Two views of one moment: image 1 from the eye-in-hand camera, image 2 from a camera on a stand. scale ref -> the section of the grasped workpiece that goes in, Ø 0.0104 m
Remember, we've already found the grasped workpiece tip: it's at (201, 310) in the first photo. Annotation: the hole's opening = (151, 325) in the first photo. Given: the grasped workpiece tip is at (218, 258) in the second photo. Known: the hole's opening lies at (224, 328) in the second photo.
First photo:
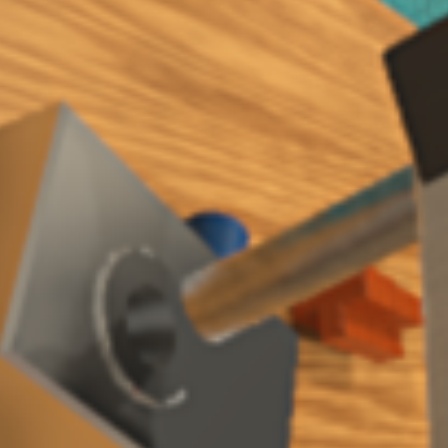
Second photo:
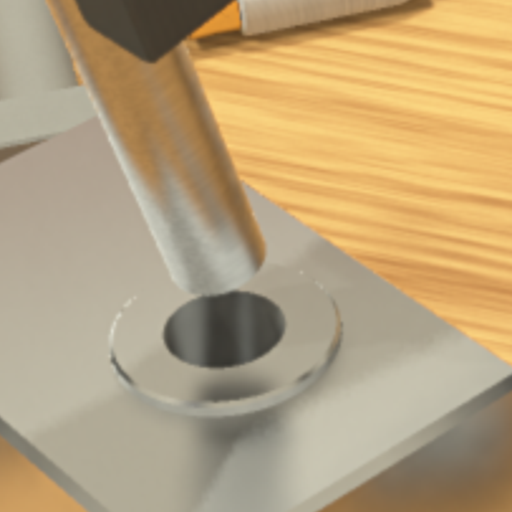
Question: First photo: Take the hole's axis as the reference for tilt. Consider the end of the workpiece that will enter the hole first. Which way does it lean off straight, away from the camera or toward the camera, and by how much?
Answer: Toward the camera, 8°

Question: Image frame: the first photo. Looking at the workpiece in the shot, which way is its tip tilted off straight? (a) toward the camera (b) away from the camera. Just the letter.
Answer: a

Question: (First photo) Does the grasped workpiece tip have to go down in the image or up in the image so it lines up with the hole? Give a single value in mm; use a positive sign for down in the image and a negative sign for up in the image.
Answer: +0.4

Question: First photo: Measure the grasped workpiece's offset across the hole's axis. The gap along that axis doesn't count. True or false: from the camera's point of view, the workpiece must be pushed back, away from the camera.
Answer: True

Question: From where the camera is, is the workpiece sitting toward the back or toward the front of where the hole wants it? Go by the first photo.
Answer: front

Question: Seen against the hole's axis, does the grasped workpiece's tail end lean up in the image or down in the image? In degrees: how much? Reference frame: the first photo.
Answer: 10 deg up

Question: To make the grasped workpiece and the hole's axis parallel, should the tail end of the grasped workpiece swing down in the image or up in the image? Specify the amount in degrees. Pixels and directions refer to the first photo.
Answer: 10 deg down

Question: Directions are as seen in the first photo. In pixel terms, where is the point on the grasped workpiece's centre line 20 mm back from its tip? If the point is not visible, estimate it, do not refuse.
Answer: (317, 252)

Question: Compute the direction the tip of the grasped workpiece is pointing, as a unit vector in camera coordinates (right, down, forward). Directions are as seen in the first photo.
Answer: [-0.80, 0.46, 0.38]

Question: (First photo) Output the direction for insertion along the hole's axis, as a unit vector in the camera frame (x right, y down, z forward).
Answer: [-0.79, 0.30, 0.54]

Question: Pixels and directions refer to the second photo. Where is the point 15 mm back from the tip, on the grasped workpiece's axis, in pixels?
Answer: (173, 154)

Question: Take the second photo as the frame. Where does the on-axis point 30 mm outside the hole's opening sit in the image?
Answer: (186, 88)

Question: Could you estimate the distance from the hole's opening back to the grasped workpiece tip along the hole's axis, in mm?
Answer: 9.7

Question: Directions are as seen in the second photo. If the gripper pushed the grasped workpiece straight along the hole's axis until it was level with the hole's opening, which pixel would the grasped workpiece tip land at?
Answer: (229, 331)

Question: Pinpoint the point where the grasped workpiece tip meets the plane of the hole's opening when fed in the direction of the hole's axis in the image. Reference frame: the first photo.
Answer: (148, 323)

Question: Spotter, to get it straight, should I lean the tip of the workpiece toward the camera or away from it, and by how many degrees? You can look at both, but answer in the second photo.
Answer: Toward the camera, 7°

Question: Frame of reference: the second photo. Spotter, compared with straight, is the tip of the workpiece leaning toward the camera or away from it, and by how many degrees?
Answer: Away from the camera, 7°
